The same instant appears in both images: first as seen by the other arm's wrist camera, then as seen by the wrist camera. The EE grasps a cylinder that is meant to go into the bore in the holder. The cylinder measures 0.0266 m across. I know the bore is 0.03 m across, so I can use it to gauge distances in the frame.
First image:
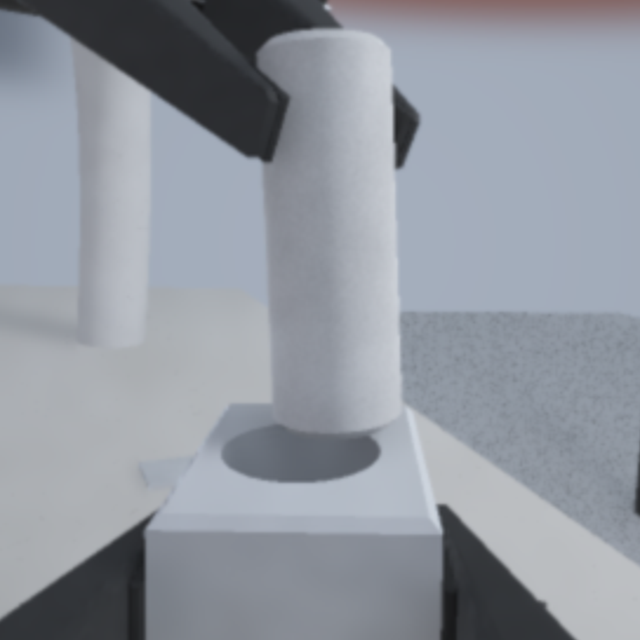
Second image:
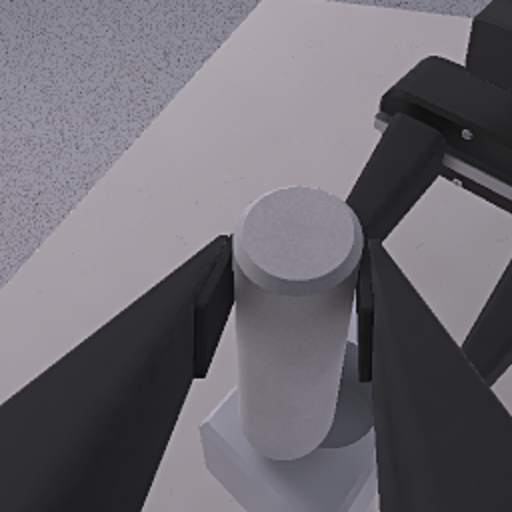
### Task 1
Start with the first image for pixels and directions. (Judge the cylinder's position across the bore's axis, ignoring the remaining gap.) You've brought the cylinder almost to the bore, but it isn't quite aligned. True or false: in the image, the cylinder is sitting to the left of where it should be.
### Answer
False

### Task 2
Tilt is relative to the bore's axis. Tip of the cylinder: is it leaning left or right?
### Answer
Right.

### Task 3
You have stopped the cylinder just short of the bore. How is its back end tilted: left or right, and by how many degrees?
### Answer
Left, 3°

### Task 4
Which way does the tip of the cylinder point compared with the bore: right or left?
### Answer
Right

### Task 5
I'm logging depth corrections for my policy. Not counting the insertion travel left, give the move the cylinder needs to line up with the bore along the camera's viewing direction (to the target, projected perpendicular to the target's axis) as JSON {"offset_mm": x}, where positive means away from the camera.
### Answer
{"offset_mm": -12}

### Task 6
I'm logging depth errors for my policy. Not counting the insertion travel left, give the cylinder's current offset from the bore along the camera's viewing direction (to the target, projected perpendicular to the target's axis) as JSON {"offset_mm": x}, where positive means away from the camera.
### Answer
{"offset_mm": 12}

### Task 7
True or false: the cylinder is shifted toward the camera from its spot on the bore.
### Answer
False
